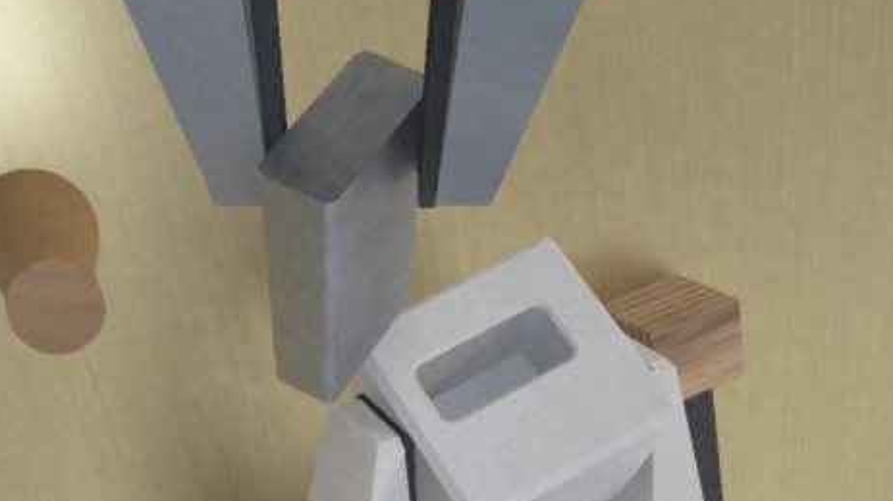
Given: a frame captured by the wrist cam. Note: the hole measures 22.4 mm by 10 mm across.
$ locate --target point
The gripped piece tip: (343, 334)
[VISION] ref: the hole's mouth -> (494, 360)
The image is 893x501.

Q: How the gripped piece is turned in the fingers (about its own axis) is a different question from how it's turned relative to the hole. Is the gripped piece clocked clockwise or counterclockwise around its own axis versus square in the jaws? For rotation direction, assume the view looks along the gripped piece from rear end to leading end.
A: Clockwise
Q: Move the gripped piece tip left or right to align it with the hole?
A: Right
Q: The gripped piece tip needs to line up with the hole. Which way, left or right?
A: Right
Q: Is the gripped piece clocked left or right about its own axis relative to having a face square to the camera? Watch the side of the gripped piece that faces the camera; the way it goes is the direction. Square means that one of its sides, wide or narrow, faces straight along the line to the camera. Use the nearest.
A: Left
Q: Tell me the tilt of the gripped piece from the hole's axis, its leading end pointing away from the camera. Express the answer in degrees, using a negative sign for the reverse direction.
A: -8
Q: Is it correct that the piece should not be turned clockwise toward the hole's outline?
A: No
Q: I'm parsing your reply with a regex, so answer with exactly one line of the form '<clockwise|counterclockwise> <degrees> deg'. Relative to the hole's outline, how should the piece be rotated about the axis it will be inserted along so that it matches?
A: clockwise 29 deg
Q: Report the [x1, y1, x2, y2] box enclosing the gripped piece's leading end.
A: [271, 267, 412, 407]
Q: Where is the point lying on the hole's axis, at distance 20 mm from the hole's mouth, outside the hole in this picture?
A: (517, 286)
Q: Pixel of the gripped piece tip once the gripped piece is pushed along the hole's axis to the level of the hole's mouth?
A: (343, 353)
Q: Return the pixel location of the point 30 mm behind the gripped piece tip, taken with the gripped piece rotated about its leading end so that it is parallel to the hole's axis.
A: (344, 204)
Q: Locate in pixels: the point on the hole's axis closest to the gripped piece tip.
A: (500, 341)
